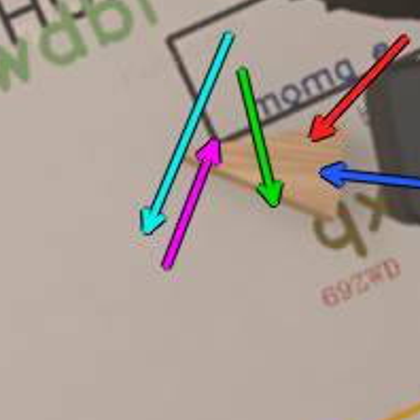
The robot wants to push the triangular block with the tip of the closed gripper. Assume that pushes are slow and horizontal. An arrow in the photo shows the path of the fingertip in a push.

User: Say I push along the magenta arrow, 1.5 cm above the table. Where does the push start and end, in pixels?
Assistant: From (166, 265) to (214, 142)

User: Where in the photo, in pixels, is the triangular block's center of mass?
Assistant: (284, 167)

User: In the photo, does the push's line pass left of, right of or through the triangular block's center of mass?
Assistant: Left of it

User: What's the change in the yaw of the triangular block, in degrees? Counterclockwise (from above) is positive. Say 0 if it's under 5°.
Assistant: -36
